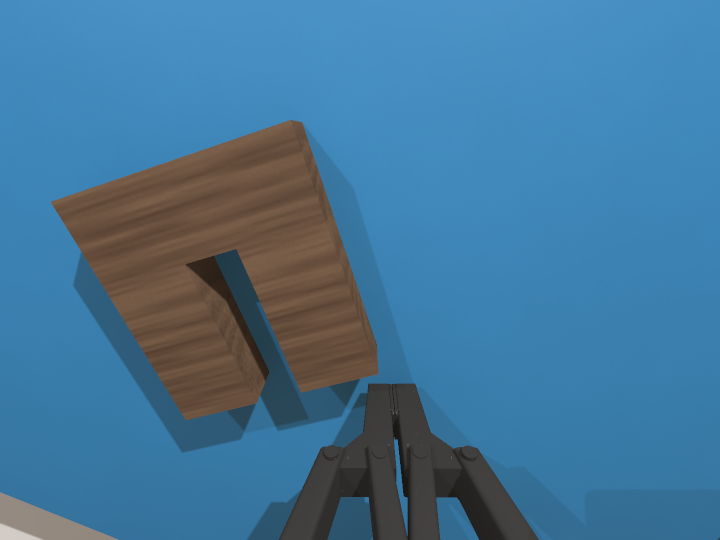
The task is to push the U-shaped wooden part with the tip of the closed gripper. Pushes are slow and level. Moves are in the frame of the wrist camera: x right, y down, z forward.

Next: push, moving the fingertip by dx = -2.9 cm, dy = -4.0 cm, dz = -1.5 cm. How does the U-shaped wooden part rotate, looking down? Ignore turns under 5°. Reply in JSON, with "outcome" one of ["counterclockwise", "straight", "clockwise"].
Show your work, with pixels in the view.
The push goes from [391, 395] to [316, 302].
In the view, it goes mostly up.
The center of mass is at [235, 277]. Projected to the push's height, it's at [240, 272].
The push's line passes right of the center of mass.
Pushing up, right of the center of mass, turns it counterclockwise.
Answer: {"outcome": "counterclockwise"}

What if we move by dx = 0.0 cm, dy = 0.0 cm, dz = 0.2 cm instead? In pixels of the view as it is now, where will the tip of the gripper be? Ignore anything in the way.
[391, 393]

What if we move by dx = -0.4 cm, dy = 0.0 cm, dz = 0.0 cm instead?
[382, 395]
